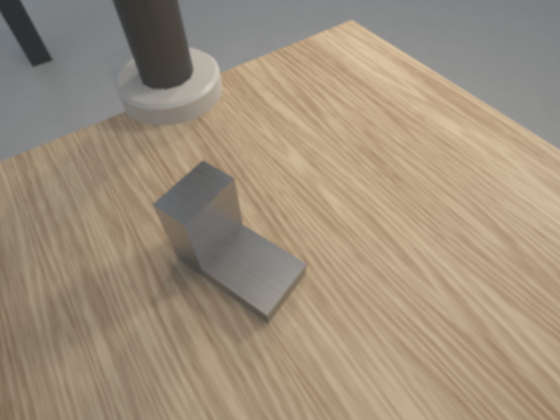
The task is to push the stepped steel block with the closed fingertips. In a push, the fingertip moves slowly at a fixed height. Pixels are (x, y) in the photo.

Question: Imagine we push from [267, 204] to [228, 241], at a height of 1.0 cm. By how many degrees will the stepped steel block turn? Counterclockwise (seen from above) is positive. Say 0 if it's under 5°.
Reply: 0
